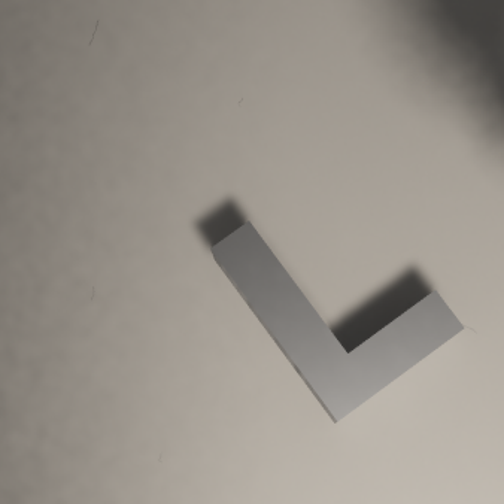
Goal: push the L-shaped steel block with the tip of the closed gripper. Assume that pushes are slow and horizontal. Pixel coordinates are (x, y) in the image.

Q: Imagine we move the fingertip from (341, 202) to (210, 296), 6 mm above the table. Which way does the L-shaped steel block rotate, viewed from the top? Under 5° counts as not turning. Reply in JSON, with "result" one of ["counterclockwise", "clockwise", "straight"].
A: {"result": "counterclockwise"}
